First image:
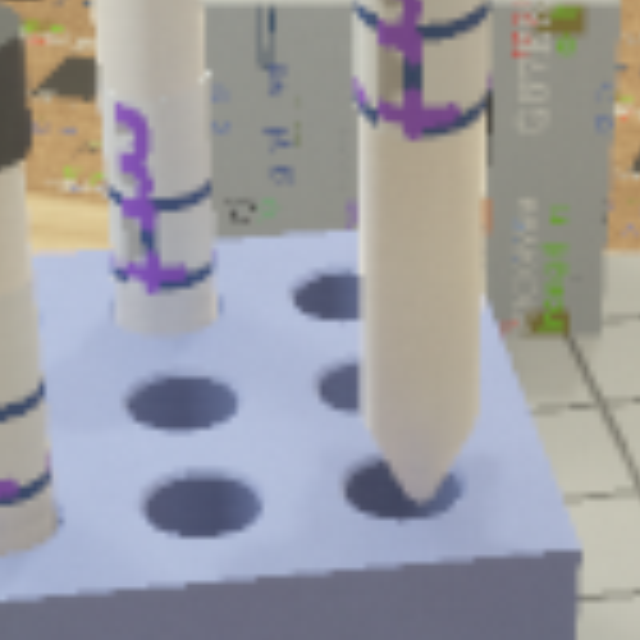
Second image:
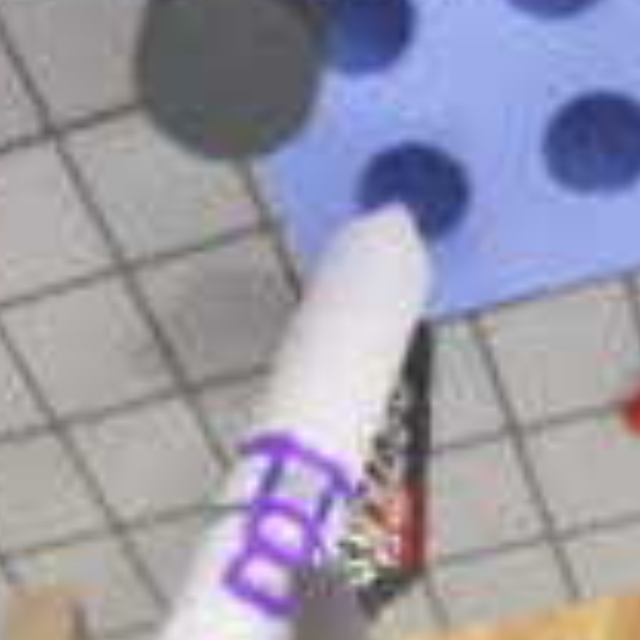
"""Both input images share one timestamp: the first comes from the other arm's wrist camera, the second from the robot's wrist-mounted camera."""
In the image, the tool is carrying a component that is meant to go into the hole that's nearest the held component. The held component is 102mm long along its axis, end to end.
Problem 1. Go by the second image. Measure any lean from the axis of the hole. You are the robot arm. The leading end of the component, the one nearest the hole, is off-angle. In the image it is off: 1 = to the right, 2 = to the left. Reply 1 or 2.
1
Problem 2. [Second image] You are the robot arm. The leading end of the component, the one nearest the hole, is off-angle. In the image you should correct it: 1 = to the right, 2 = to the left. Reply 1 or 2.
2
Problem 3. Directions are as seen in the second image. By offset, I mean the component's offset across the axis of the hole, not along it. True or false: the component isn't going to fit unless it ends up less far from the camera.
True
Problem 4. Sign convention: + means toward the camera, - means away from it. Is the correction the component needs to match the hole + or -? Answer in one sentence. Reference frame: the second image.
The correction is +.
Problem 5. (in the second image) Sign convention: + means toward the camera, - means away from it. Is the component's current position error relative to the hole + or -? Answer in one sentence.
The error is -.
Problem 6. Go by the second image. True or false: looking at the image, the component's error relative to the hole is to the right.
False
